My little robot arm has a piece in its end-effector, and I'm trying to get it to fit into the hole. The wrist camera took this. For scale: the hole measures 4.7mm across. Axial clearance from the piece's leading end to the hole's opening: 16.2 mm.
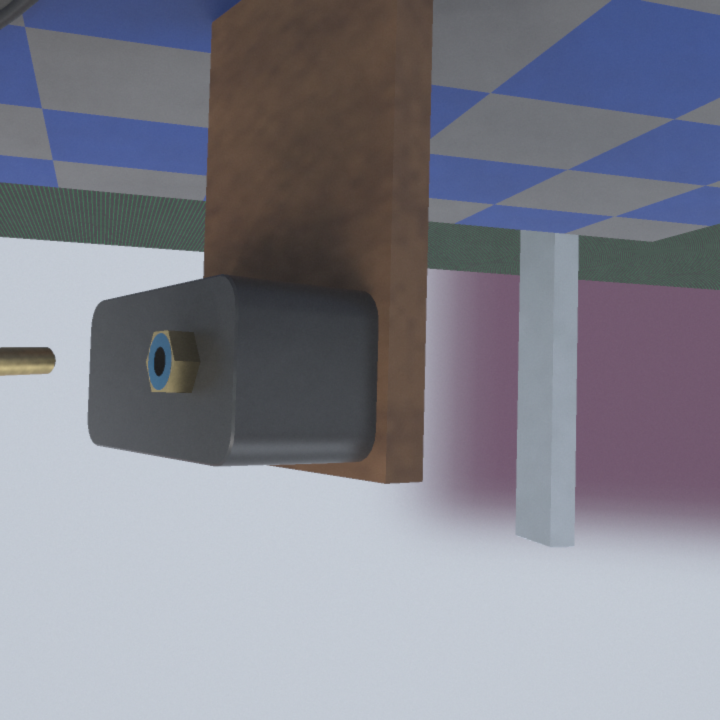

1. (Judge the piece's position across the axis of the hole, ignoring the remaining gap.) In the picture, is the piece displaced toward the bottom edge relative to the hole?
Yes
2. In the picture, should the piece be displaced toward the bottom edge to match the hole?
No
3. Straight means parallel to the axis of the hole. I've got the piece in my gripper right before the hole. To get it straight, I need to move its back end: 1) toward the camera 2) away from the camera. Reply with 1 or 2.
2
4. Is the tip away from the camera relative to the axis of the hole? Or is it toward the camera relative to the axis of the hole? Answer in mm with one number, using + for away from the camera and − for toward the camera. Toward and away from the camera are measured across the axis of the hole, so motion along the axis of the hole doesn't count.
2.2
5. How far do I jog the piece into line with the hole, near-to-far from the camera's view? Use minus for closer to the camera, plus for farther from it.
-2.2 mm
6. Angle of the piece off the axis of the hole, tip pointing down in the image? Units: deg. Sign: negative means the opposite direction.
-3
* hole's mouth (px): (159,361)
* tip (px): (49,360)
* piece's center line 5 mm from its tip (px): (19,361)
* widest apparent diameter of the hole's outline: 30 px
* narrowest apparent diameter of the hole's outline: 12 px
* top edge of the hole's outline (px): (160,346)
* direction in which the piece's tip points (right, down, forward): [0.55, -0.02, 0.83]
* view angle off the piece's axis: 54°
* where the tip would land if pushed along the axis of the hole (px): (153,365)
